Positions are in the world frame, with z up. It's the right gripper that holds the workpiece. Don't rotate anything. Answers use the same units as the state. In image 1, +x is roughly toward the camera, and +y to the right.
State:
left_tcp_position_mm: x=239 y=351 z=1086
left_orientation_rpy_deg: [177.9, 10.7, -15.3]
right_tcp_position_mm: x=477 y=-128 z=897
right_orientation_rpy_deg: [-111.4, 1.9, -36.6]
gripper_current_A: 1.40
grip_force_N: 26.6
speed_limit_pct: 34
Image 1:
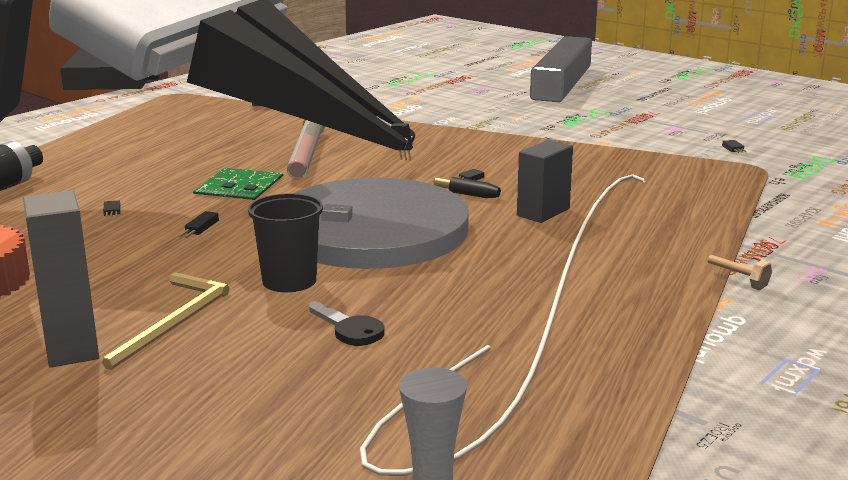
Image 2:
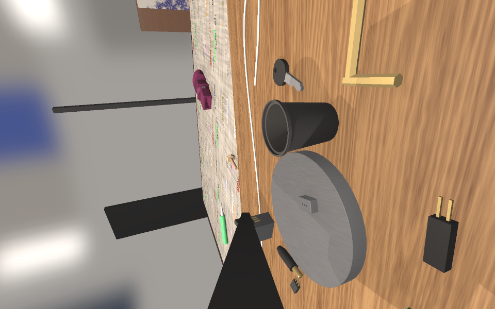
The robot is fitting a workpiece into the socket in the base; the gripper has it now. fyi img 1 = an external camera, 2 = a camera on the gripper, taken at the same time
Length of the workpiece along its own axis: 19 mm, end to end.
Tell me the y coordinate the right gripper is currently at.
-128 mm
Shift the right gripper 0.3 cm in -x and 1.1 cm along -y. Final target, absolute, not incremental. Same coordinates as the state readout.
x=474 y=-139 z=897
